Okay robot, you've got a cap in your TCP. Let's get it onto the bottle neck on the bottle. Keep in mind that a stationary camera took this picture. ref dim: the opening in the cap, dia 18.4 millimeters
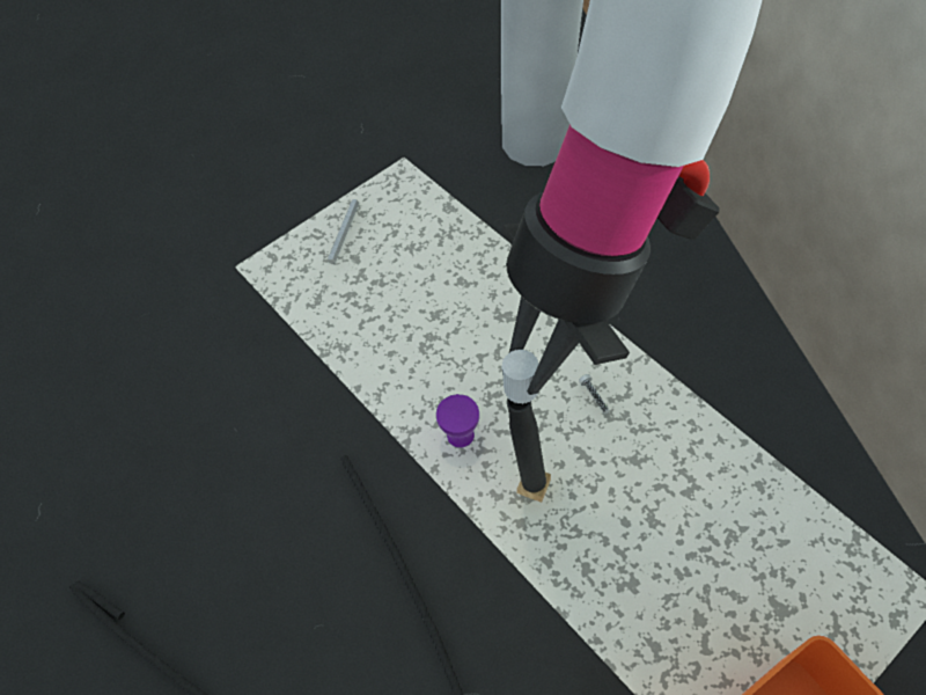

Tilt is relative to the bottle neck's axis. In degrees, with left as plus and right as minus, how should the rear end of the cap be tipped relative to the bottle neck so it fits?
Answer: +3.7°

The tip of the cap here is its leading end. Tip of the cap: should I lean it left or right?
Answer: Right.
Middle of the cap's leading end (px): [521, 388]
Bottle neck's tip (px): [518, 401]
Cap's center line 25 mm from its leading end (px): [520, 367]
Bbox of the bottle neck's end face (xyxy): [506, 390, 531, 412]
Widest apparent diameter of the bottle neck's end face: 25 px
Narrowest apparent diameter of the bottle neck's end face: 21 px
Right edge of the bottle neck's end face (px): [530, 399]
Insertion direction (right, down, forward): [0.15, 0.57, 0.81]
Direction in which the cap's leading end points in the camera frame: [0.09, 0.58, 0.81]
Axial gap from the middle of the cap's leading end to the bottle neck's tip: 14 mm
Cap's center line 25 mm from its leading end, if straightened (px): [517, 367]
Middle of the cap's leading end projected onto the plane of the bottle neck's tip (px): [523, 398]
